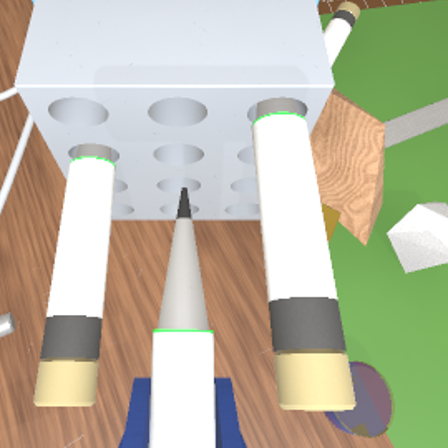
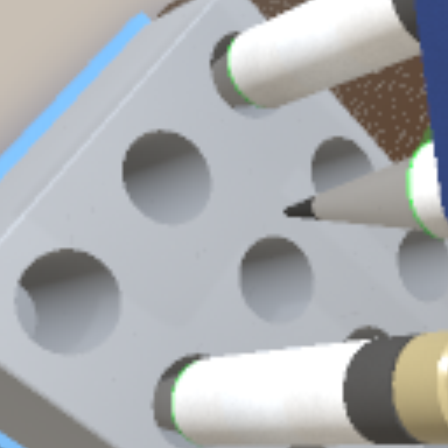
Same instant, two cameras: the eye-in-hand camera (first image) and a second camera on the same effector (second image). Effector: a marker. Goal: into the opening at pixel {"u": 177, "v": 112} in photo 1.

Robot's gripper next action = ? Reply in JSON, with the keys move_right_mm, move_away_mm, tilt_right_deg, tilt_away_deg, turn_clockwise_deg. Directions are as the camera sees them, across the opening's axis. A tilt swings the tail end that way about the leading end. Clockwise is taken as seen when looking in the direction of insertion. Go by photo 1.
{"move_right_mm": -2.3, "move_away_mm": -17.6, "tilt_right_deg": 1, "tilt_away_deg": -5, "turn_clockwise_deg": 0}
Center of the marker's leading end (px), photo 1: [184, 188]
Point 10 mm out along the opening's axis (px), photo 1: [177, 139]
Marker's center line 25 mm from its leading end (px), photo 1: [183, 266]
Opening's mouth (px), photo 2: [168, 177]
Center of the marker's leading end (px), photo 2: [287, 211]
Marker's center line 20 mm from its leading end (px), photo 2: [355, 202]
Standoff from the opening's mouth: 19.6 mm
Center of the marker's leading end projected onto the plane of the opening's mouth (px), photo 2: [233, 226]
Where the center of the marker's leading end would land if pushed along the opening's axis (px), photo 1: [184, 136]
